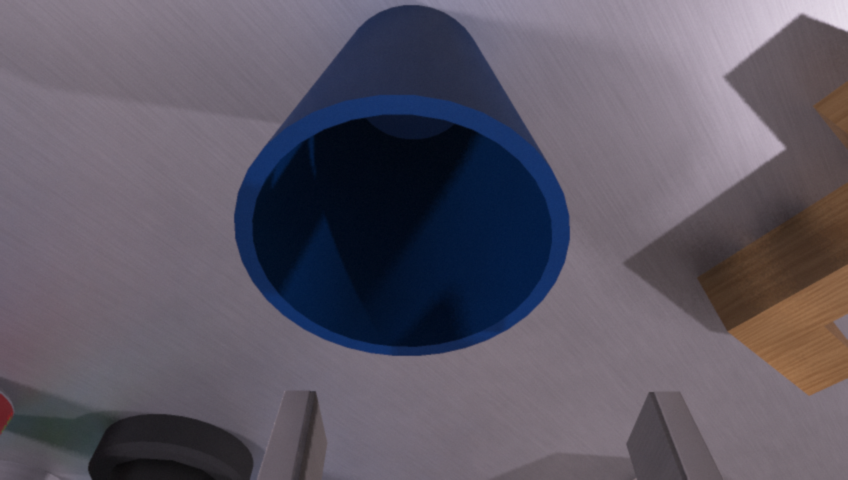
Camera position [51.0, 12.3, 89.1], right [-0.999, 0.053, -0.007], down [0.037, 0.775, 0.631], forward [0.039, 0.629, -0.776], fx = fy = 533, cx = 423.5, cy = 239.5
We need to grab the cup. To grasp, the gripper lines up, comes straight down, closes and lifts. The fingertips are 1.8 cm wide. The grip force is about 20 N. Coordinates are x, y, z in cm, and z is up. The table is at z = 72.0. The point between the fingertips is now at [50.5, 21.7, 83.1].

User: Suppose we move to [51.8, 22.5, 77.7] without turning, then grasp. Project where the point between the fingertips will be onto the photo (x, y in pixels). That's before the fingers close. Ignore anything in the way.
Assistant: [418, 267]

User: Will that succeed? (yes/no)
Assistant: no

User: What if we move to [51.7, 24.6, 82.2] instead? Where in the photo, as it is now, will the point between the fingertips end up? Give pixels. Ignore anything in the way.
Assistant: [425, 452]

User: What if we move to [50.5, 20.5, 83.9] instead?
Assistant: [482, 419]
